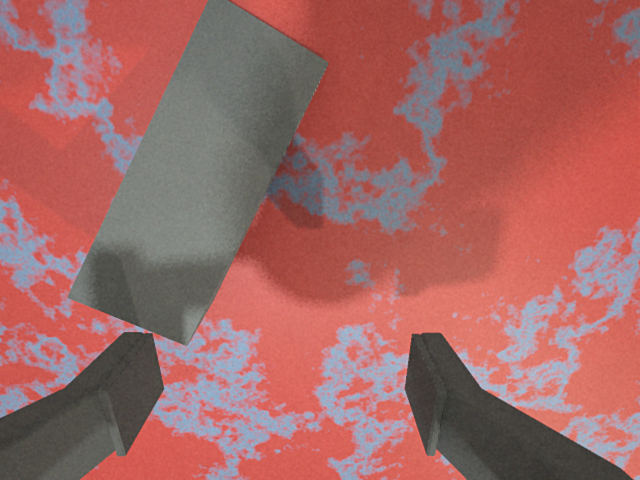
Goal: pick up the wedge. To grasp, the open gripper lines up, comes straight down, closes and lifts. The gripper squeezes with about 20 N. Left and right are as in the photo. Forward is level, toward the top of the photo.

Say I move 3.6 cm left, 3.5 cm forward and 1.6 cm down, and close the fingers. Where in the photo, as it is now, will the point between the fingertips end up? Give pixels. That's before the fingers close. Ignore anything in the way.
(170, 237)

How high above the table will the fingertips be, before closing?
2.7 cm

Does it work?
No

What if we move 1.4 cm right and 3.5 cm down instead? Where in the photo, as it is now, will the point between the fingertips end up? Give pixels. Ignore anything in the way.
(326, 302)

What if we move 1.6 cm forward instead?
(281, 318)
